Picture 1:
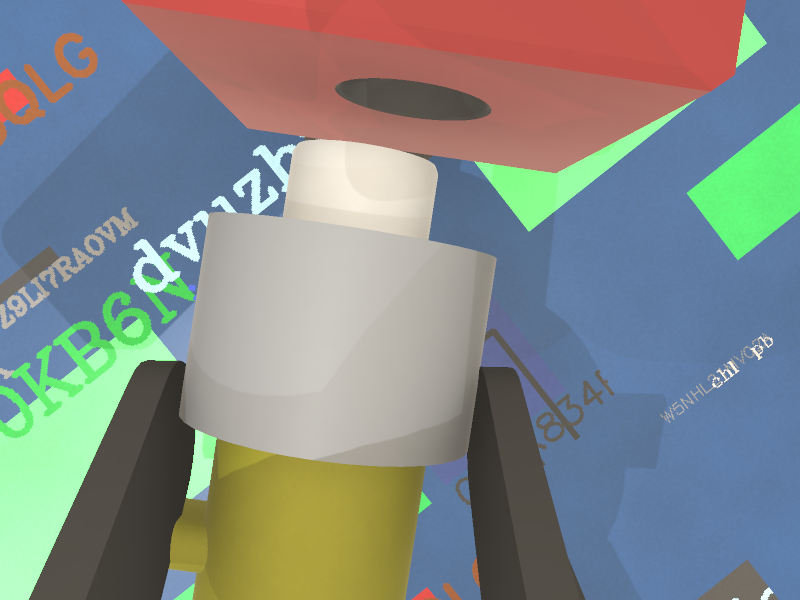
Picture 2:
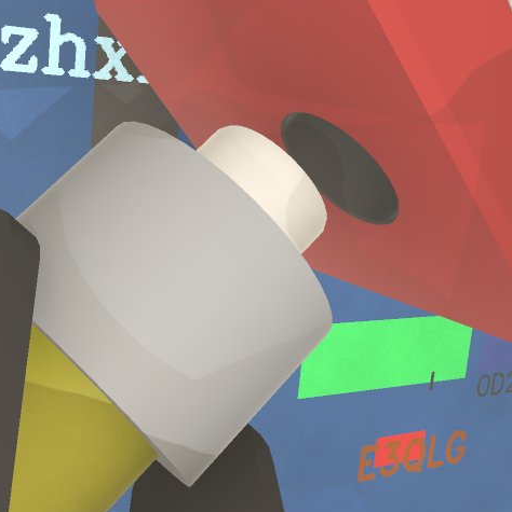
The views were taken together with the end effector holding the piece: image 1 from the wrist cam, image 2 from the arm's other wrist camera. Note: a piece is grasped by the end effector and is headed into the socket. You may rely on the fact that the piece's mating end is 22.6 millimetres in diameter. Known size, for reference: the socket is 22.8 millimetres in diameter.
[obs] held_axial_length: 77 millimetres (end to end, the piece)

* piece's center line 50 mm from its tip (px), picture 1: (318, 477)
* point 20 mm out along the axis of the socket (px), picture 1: (394, 232)
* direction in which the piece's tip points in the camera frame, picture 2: [0.69, -0.68, 0.25]
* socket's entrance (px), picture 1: (413, 101)
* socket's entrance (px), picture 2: (337, 170)
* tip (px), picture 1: (366, 157)
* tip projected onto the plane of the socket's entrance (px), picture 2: (310, 140)
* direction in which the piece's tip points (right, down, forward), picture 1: [0.15, -0.99, 0.00]
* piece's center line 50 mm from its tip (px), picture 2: (35, 416)

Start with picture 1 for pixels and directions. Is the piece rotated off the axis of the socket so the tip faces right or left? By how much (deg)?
right, 1°

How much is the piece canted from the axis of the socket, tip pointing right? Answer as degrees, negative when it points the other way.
1
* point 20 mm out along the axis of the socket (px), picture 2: (251, 257)

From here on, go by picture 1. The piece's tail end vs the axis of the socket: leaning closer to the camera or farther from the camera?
closer

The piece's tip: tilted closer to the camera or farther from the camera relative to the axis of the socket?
farther

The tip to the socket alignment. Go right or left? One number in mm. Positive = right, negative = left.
5.8

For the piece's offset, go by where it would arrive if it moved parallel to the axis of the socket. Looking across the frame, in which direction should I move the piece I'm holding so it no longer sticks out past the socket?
To the right.

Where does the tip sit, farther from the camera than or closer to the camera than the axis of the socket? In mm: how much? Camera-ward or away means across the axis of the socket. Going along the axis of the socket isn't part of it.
farther, 2.6 mm

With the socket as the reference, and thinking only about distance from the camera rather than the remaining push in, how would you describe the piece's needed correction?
Closer to the camera
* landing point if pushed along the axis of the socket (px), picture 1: (374, 99)
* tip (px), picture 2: (271, 178)

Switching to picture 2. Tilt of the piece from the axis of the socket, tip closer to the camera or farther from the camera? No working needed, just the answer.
farther

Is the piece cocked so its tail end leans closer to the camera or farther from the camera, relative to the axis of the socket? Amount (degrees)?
closer, 2°
